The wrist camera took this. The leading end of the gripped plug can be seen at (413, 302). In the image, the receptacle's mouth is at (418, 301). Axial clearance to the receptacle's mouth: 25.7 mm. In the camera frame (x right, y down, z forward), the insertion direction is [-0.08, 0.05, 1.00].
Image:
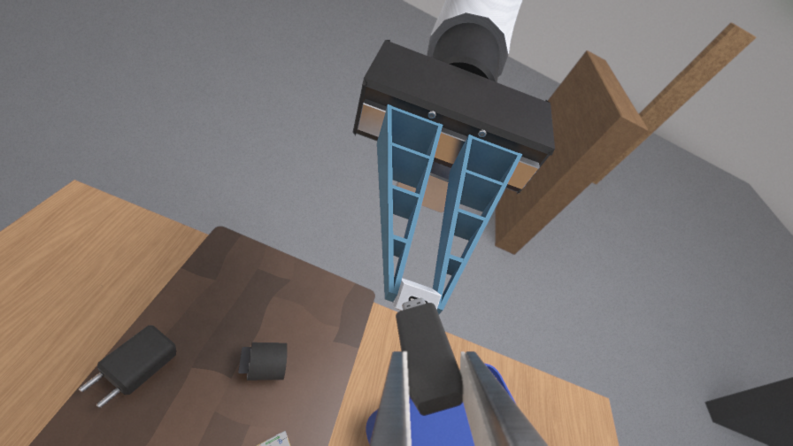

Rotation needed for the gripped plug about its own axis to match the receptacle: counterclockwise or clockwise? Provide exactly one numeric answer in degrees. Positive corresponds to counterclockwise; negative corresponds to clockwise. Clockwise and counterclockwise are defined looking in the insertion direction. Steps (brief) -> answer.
Across its tip, its midline runs from (402, 306) to (424, 299)
Matched to the receptacle, that would run from (402, 299) to (423, 305)
So it's rolled about 36° counterclockwise
Answer: -36

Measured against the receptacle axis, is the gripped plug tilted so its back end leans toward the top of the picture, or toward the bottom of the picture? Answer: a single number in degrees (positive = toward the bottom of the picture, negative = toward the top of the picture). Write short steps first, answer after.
Tip at (413, 302)
30 mm back along its center line: (427, 356)
If it were straight, that would be at (427, 321)
The difference has a component of 36.2 px toward the bottom of the picture
At about 3.69 px/mm, that's 36.2 / 3.69 = 9.8 mm
Its back end leans asin(9.8 / 30) = 19° that way, so its tip points toward the top of the picture
Answer: 19

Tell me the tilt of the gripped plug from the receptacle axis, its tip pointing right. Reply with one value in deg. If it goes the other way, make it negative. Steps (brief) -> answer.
Tip at (413, 302)
30 mm back along its center line: (427, 356)
If it were straight, that would be at (427, 321)
The difference has a component of 1.0 px right
At about 3.6 px/mm, that's 1.0 / 3.6 = 0.3 mm
Its back end leans asin(0.3 / 30) = 1° that way, so its tip points left
Answer: -1

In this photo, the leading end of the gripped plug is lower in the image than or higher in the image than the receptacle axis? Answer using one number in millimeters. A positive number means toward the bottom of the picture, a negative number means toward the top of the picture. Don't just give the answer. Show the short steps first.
Tip at (413, 302), receptacle at (418, 301)
Gap along the axis ≈ 25.7 mm
Pushed straight in, it lands at (405, 292)
Its miss has a component of 9.6 px toward the top of the picture
Scale that way ≈ 2.36 px/mm
Offset = 9.6 / 2.36 = 4.1 mm
Answer: -4.1

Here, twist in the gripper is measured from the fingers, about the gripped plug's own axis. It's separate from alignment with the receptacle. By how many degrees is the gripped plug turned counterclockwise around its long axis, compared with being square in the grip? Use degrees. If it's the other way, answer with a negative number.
15
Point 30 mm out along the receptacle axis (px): (430, 316)
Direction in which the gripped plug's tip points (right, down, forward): [-0.09, -0.28, 0.96]
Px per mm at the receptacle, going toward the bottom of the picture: 2.4
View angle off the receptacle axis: 13°
